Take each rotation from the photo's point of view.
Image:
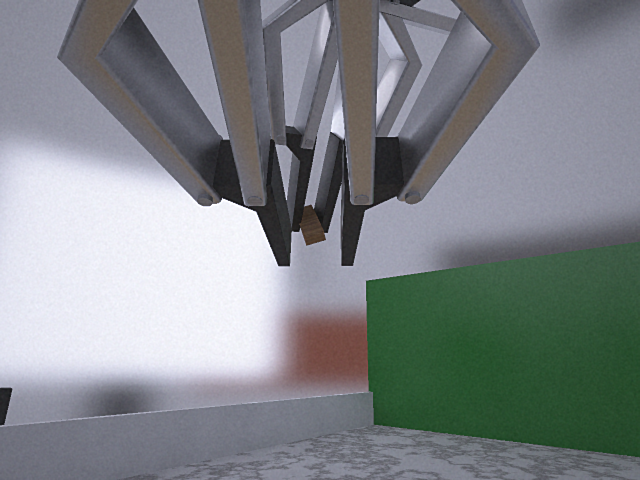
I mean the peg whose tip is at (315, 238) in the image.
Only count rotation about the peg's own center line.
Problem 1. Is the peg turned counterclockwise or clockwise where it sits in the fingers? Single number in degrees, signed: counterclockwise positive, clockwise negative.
24

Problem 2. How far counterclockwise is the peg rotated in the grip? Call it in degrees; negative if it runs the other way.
24
